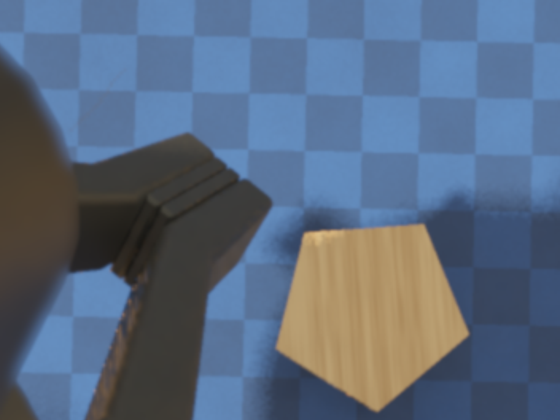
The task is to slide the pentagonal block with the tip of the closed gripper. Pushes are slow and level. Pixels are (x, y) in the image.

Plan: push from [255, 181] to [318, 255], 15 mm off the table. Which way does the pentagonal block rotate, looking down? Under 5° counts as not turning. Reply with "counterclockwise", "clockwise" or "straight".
straight
